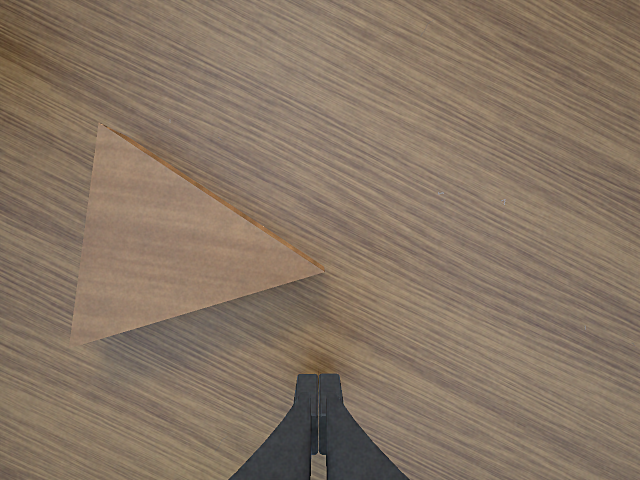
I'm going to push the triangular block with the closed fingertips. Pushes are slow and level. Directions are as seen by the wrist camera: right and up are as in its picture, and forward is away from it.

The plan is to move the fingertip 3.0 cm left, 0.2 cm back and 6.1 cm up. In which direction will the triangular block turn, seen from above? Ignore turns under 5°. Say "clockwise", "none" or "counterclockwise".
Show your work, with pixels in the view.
The push goes from (318, 389) to (237, 226).
In the view, it goes mostly up.
The center of mass is at (175, 247). Projected to the push's height, it's at (180, 246).
The push's line passes right of the center of mass.
Pushing up, right of the center of mass, turns it counterclockwise.
Answer: counterclockwise
